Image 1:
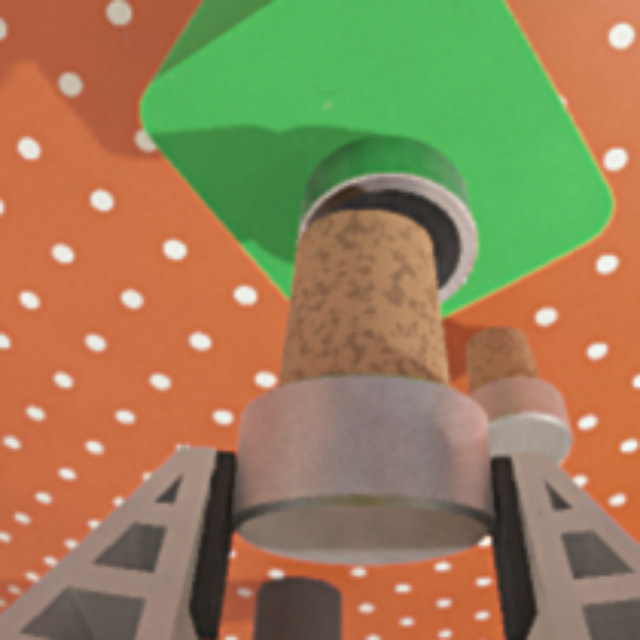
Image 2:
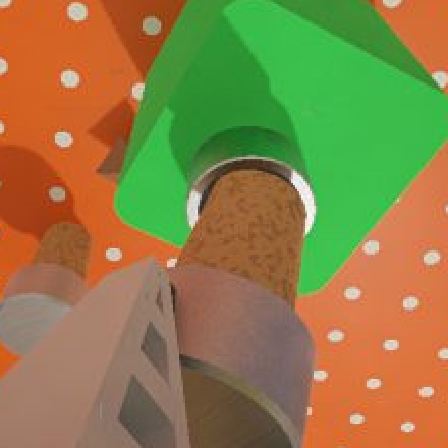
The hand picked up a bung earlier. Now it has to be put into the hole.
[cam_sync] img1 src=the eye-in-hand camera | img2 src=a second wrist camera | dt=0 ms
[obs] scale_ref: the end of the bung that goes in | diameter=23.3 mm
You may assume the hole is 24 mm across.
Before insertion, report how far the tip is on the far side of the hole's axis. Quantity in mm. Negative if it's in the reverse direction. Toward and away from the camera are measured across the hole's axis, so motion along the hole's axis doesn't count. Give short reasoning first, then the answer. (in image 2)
Image 2: tip at (258, 207), hole at (250, 212)
Image 1: tip at (364, 251), hole at (387, 252)
Let g be the gap along the axis, d the offset away from image 2's camera, and s the offset to the right in image 2
s ≈ 1.8 mm
In image 2 it looks -0.9 mm out along the axis: 0.63 g + 0.78 d - 0.01 s = -0.9
In image 1 it looks -3.6 mm across the axis (right is positive): 0.9 d + 0.43 s = -3.6
Solving: g = 4.6 mm, d = -4.9 mm
Final answer: -4.9
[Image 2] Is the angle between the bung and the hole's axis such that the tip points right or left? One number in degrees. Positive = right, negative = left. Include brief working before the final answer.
Tip at (258, 207)
30 mm back along its center line: (219, 333)
If it were straight, that would be at (270, 323)
The difference has a component of 52.7 px left
At about 5.97 px/mm, that's 52.7 / 5.97 = 8.8 mm
Its tail end leans asin(8.8 / 30) = 17° that way, so its tip points right
Final answer: 17
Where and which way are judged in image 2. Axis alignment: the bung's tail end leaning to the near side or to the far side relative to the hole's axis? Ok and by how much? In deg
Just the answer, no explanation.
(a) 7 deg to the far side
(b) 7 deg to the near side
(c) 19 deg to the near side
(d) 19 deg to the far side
a
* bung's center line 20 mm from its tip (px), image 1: (364, 366)
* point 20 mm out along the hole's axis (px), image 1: (392, 334)
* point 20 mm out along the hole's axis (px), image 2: (256, 279)
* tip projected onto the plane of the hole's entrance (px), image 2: (256, 194)
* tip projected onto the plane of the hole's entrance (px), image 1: (364, 234)
